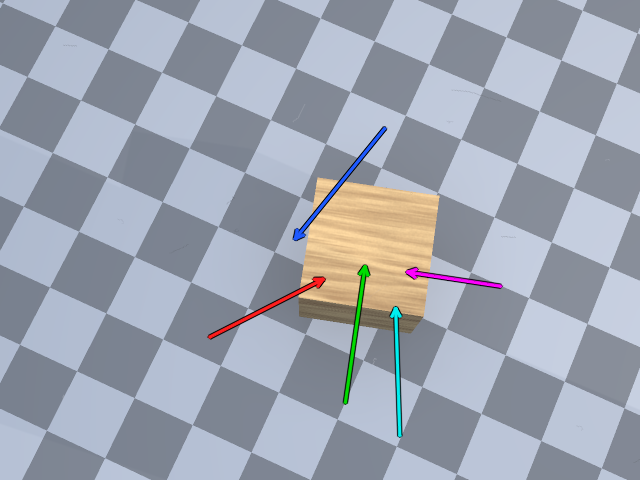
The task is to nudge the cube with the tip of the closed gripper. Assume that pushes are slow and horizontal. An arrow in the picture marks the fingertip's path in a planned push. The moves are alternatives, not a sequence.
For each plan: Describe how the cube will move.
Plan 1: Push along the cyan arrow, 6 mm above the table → It slides, and turns counterclockwise by about 15° (seen from above).
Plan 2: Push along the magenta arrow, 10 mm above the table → It slides along with almost no turn.
